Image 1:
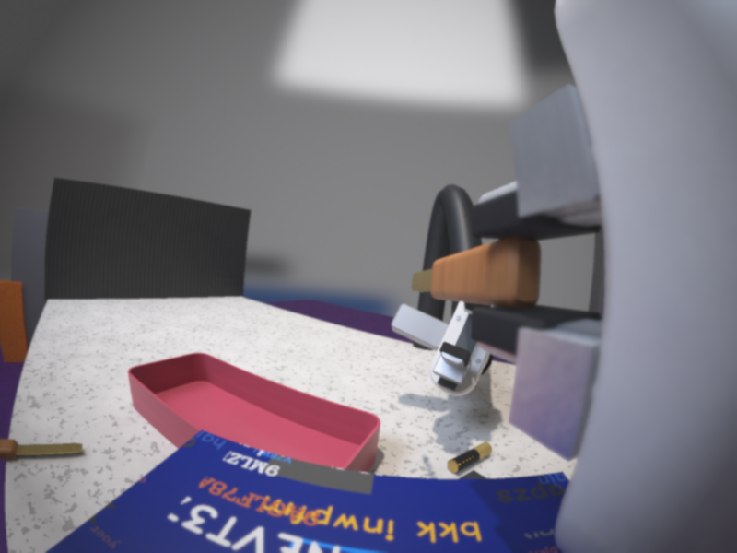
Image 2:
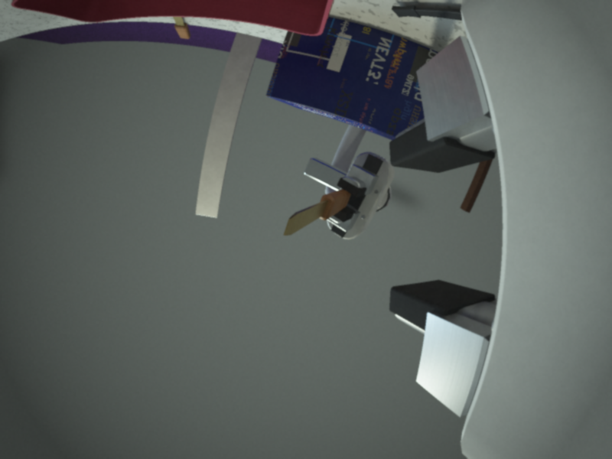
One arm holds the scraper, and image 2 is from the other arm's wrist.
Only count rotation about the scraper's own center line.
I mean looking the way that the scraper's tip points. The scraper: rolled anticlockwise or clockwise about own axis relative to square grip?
clockwise
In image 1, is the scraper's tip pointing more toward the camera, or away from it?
away
